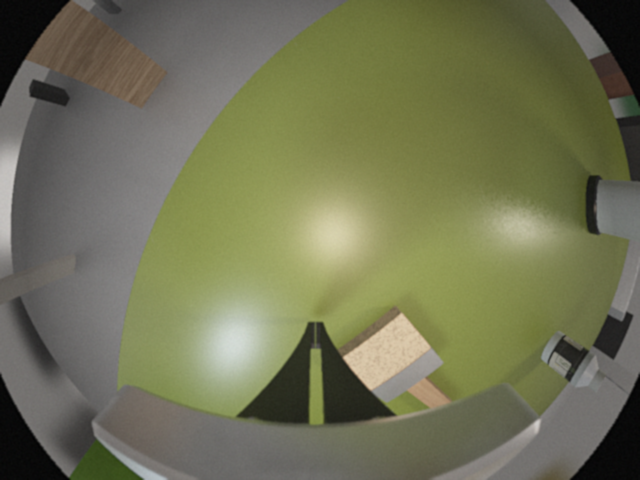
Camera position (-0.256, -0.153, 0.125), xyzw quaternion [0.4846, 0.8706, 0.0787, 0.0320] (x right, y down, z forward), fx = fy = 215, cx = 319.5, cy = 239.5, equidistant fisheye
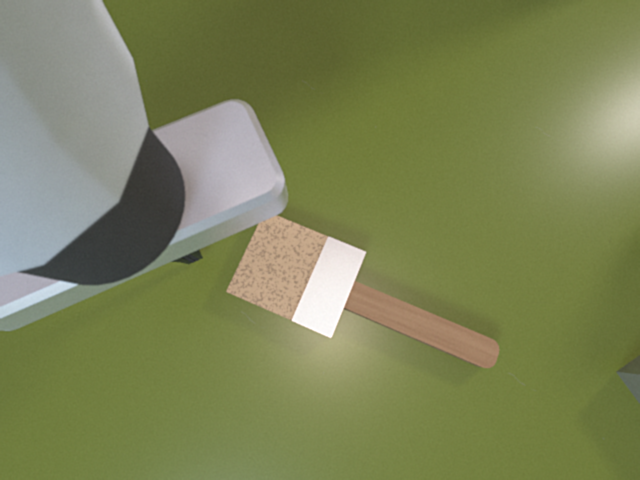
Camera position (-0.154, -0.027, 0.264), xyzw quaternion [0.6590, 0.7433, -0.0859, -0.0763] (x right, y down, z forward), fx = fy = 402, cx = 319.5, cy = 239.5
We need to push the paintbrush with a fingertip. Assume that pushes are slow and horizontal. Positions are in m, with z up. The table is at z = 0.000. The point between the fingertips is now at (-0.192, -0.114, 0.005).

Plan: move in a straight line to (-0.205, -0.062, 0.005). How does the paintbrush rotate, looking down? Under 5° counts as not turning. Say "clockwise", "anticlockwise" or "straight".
clockwise

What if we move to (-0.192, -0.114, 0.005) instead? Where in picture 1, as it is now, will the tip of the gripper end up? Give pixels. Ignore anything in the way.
(315, 324)
